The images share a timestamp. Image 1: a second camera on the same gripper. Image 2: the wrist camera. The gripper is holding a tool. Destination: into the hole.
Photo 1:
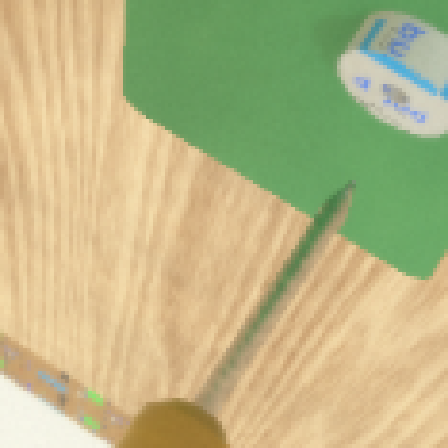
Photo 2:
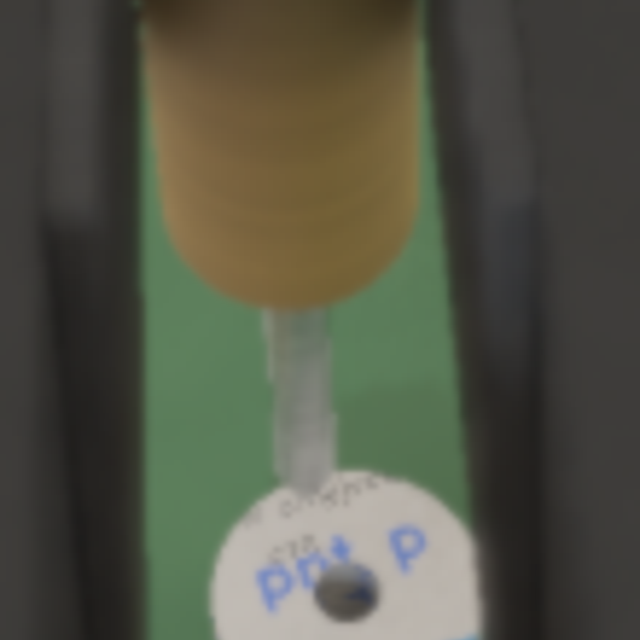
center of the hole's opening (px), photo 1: (394, 94)
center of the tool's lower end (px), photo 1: (355, 180)
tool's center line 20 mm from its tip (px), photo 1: (249, 340)
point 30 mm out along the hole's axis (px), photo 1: (229, 342)
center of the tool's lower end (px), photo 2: (306, 497)
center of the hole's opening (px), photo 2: (347, 592)
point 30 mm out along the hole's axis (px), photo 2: (320, 259)
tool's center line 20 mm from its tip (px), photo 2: (296, 314)
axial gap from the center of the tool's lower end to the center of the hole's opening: 0.009 m
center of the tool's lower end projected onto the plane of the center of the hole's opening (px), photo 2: (316, 592)
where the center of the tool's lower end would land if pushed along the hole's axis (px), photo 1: (405, 103)
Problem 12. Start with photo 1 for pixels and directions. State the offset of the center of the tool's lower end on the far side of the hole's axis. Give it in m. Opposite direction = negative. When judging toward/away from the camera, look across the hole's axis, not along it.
0.000
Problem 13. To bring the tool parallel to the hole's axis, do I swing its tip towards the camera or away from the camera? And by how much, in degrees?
6° towards
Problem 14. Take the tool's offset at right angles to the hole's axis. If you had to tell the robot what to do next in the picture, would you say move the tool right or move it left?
I'd say move it left.
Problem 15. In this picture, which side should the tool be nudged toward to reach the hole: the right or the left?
It should be nudged toward the left.
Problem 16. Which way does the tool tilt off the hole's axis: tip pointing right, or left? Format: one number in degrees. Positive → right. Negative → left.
0
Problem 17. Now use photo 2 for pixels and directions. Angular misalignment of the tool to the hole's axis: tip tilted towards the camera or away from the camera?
away
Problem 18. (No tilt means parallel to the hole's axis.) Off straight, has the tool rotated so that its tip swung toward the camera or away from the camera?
Away from the camera
